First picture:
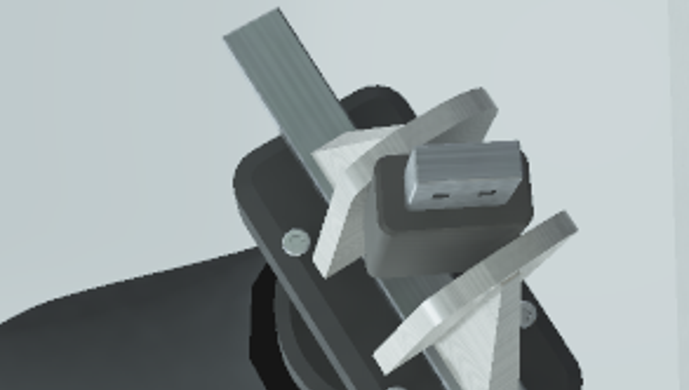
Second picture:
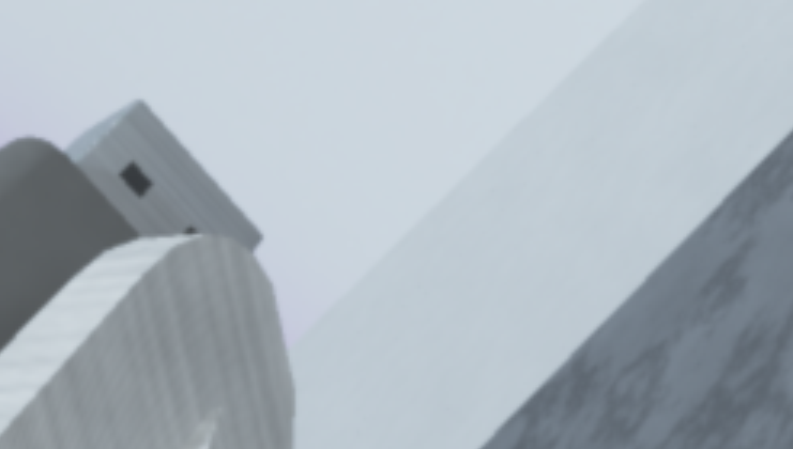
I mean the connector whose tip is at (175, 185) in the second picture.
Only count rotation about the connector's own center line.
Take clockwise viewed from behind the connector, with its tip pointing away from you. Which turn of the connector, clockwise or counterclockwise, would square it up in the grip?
clockwise
